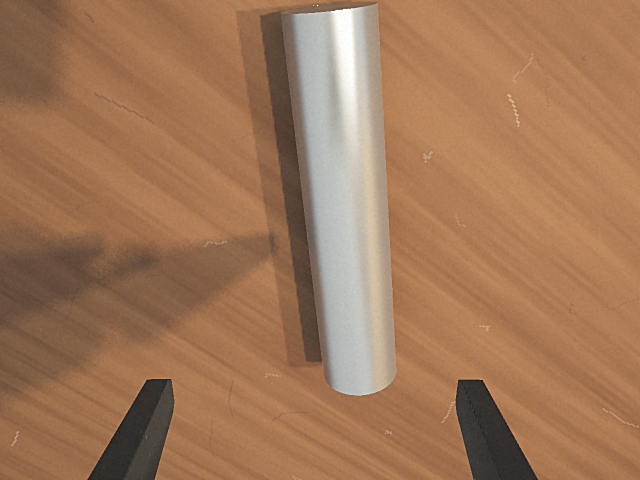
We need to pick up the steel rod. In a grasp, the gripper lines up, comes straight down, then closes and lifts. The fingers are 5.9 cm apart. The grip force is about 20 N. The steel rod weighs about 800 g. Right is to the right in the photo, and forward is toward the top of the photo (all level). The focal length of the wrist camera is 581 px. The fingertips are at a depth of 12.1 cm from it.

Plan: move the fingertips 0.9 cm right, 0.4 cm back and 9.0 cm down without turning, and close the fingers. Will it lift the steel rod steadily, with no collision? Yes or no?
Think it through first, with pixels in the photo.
Open fingertips: (259, 228) and (428, 228)
Their height above the table: 2.5 cm
Way in: clear.
The fingers overlap it by 0.6 cm from their tips.
They meet a corner or a slope.
That's too steep for friction to hold.
Answer: No

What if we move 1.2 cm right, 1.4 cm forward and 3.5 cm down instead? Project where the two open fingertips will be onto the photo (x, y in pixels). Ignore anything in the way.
(246, 254) and (480, 254)

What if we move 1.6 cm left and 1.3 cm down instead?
(117, 352) and (376, 352)

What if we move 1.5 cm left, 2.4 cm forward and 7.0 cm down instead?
(168, 171) and (365, 171)

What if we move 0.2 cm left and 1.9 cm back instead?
(173, 456) and (439, 456)
